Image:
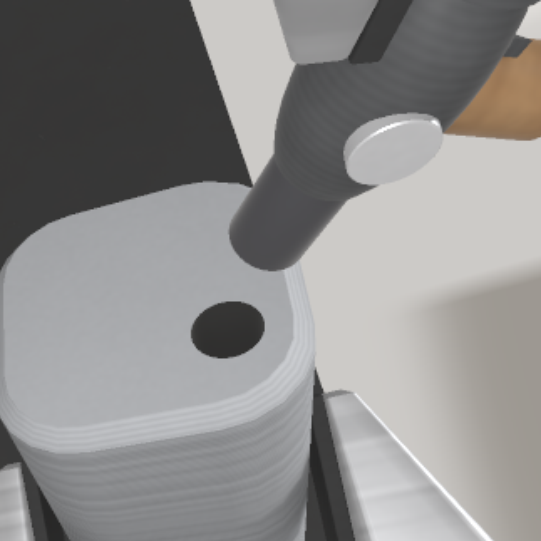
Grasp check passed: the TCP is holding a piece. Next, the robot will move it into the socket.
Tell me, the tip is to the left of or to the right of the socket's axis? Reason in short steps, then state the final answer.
Tip at (264, 239), socket at (227, 329)
Gap along the axis ≈ 8.9 mm
Pushed straight in, it lands at (266, 318)
Its miss has a component of 40.4 px to the right
Scale that way ≈ 13.13 px/mm
Offset = 40.4 / 13.13 = 3.1 mm
Answer: right
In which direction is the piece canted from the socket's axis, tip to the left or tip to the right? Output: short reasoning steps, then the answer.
Tip at (264, 239)
10 mm back along its center line: (343, 130)
If it were straight, that would be at (261, 122)
The difference has a component of 83.2 px to the right
At about 18.46 px/mm, that's 83.2 / 18.46 = 4.5 mm
Its tail end leans asin(4.5 / 10) = 27° that way, so its tip points to the left
Answer: left
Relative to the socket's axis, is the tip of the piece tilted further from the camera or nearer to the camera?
further
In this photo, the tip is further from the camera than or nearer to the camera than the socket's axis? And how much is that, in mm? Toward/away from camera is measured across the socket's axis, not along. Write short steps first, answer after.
Tip at (264, 239), socket at (227, 329)
Gap along the axis ≈ 8.9 mm
Pushed straight in, it lands at (266, 318)
Its miss has a component of 5.0 px further from the camera
Scale that way ≈ 9.81 px/mm
Offset = 5.0 / 9.81 = 0.5 mm
Answer: 0.5 mm further
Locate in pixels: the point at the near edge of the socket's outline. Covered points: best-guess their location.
(228, 358)
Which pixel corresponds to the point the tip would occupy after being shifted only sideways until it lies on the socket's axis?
(219, 253)
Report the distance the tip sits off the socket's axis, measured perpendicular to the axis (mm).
3.1
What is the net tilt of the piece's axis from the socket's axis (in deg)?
27
